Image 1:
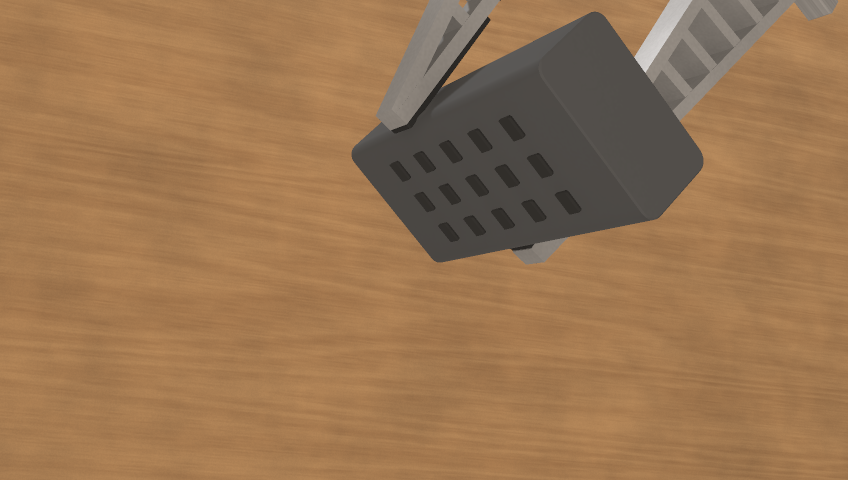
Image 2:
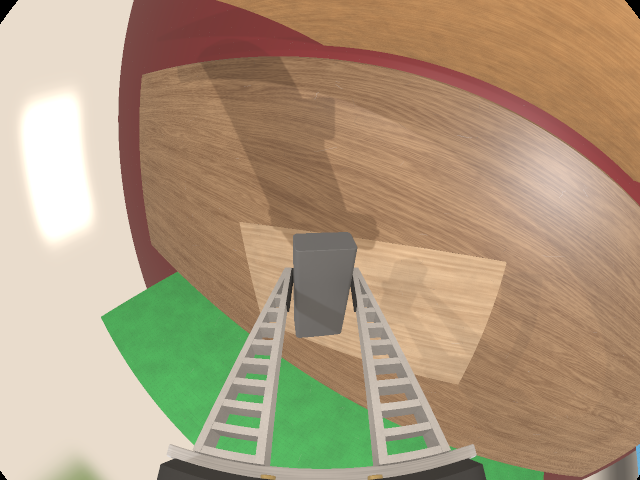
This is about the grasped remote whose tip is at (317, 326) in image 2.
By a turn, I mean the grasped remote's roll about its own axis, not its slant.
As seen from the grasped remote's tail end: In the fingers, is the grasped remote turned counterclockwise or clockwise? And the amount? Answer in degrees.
counterclockwise, 9.5 deg
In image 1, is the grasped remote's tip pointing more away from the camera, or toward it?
toward
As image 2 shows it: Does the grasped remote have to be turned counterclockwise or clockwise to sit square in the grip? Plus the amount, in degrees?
clockwise, 9.5 deg
